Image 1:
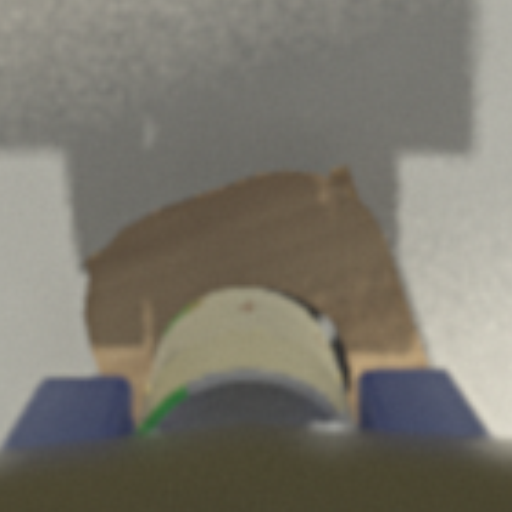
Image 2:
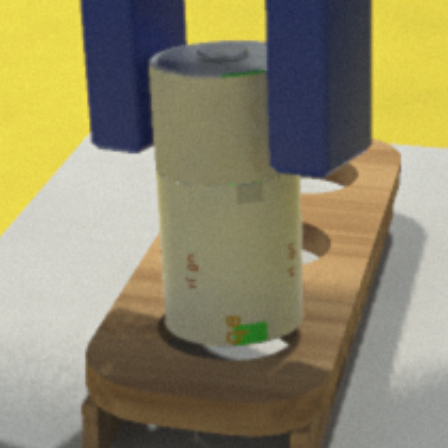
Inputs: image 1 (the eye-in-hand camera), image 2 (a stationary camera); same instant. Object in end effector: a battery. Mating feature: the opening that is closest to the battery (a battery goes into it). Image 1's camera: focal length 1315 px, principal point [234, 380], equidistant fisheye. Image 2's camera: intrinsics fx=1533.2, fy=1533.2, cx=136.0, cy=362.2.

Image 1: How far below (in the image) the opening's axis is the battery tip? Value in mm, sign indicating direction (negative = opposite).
-0.7

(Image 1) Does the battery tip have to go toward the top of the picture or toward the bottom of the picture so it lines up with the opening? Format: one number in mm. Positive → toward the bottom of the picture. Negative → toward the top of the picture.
0.7

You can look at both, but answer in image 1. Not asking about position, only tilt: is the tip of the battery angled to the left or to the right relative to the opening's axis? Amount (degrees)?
5° left

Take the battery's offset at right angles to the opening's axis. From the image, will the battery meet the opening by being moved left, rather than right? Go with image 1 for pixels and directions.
No

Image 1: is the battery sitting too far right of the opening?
no
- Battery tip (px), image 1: [244, 377]
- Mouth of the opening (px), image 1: [259, 379]
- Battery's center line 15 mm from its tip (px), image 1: [244, 404]
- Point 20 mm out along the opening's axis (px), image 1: [248, 411]
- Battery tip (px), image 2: [234, 319]
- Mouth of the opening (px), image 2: [227, 327]
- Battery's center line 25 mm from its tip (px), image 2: [228, 192]
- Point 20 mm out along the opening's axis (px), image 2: [229, 230]
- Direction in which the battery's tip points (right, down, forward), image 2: [0.07, 0.91, 0.42]
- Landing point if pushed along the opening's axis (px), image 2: [233, 331]
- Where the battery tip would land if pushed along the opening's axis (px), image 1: [245, 373]

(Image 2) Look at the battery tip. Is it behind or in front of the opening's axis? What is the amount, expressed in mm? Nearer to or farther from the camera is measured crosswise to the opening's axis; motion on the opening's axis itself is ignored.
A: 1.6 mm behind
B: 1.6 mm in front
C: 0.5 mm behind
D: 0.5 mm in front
B
